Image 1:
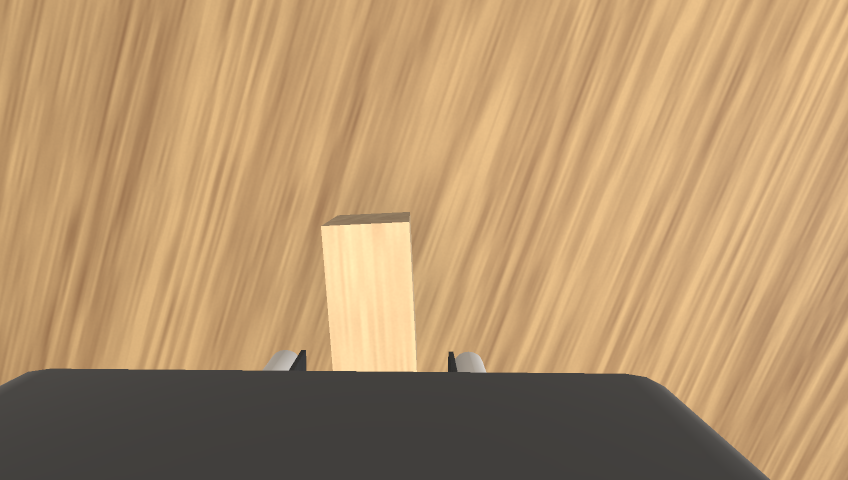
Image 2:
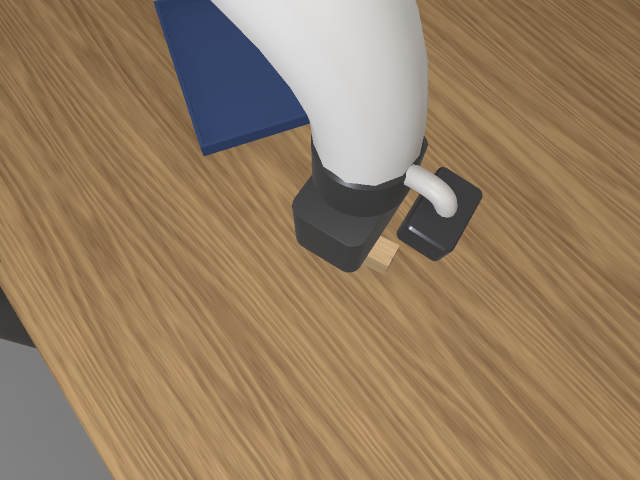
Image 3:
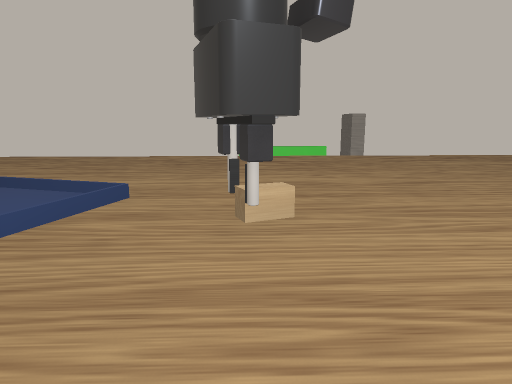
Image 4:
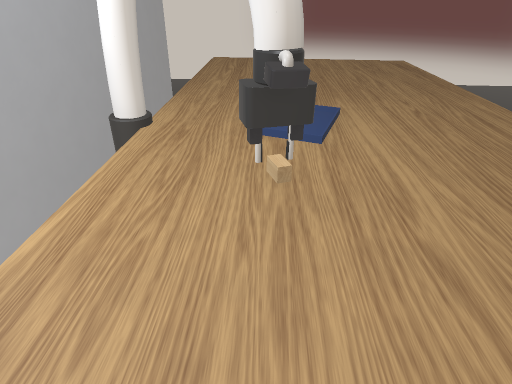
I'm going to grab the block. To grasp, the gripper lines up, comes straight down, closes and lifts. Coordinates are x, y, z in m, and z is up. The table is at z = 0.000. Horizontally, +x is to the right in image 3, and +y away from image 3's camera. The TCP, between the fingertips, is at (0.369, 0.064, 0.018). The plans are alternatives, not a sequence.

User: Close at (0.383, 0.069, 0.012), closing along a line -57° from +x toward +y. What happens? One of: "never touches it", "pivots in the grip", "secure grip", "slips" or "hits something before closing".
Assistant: secure grip

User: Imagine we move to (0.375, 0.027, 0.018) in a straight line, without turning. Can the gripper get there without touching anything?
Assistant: No

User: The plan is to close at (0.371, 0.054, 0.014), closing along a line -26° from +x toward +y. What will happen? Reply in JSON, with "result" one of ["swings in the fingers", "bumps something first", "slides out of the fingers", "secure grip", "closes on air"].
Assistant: {"result": "slides out of the fingers"}
